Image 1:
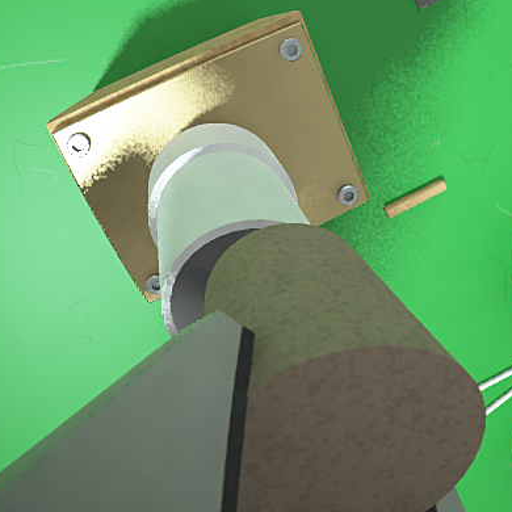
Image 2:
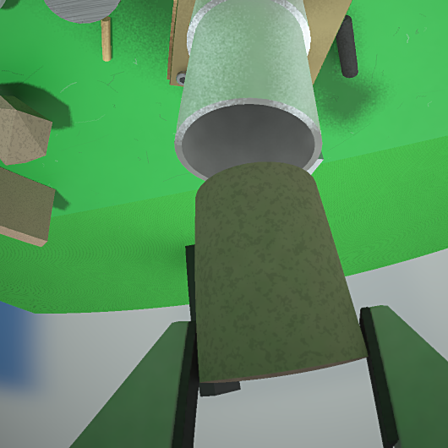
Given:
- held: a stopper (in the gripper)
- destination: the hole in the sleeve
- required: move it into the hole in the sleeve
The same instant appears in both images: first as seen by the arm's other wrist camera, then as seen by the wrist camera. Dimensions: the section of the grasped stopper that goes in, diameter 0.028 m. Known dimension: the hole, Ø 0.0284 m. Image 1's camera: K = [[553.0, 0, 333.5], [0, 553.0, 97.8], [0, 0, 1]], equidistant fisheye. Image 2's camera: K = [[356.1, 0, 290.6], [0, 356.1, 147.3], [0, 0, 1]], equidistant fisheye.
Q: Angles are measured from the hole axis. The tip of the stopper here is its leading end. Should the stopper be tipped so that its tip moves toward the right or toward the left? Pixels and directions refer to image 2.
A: Its tip should move toward the right.

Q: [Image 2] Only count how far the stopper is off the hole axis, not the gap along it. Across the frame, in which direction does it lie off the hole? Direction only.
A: right

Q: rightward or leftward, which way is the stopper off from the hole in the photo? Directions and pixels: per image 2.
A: rightward

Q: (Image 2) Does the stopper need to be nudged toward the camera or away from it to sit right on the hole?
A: Toward it

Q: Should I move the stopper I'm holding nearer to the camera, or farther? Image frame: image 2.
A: I should move it nearer.

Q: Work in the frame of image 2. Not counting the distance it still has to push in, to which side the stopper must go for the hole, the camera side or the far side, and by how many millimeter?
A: To the camera side, 6.3 mm.
